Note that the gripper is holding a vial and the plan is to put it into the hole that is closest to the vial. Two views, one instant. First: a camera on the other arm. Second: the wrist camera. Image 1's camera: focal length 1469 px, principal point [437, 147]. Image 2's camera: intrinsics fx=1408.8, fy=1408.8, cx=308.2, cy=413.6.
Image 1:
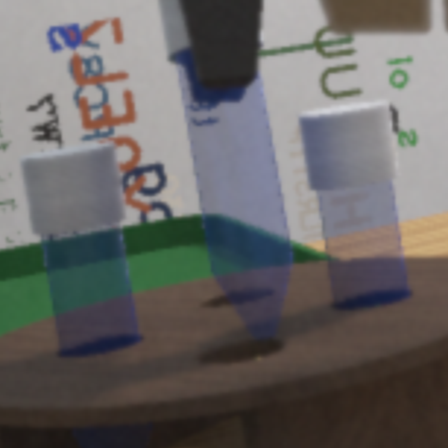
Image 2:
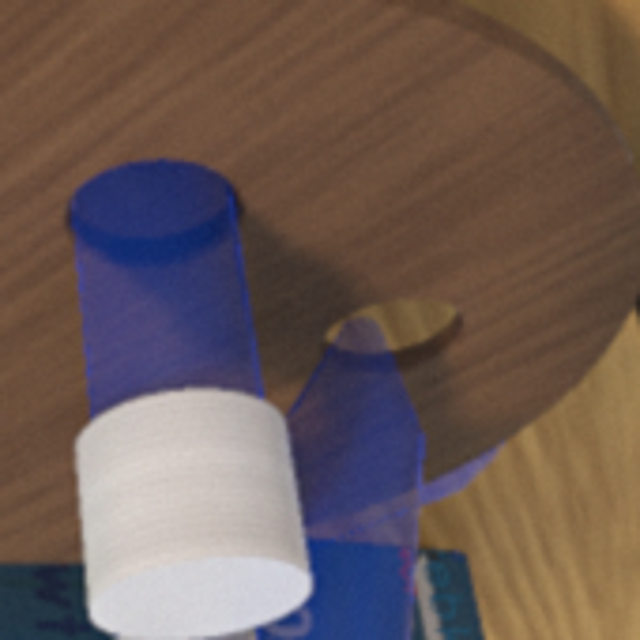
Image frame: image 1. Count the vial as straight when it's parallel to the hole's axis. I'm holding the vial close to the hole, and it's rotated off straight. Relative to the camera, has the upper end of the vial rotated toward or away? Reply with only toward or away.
away
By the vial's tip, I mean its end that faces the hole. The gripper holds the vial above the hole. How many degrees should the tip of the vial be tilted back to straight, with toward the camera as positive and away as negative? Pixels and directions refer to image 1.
-14.2°
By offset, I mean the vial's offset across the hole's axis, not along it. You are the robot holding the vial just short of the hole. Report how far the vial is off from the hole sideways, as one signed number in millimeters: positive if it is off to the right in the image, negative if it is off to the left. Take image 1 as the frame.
+4 mm
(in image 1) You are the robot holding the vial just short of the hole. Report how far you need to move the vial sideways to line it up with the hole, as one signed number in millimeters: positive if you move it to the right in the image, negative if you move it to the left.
-4 mm
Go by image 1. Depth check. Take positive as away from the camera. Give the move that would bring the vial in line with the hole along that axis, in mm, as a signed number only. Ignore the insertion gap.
-3
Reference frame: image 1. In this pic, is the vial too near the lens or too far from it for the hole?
Too far
